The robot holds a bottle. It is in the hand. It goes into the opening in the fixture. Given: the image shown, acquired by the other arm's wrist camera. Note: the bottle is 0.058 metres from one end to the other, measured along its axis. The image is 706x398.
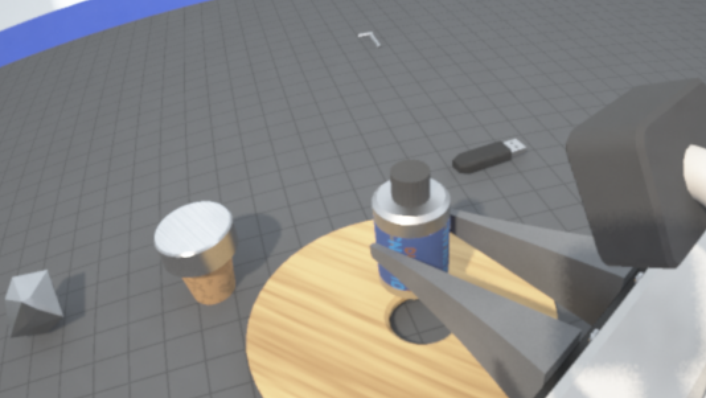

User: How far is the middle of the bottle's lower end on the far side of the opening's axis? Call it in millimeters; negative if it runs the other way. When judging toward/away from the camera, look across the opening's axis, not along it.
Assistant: 7.1

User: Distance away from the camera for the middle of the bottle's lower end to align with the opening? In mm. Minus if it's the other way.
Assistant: -7.1

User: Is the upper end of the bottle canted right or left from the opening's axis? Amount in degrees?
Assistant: right, 1°
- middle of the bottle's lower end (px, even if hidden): x=413, y=276
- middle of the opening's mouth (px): x=423, y=314
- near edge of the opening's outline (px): x=425, y=341
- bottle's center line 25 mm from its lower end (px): x=412, y=234
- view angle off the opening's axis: 42°
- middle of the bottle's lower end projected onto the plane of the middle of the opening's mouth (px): x=415, y=303
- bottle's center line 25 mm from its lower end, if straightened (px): x=411, y=234
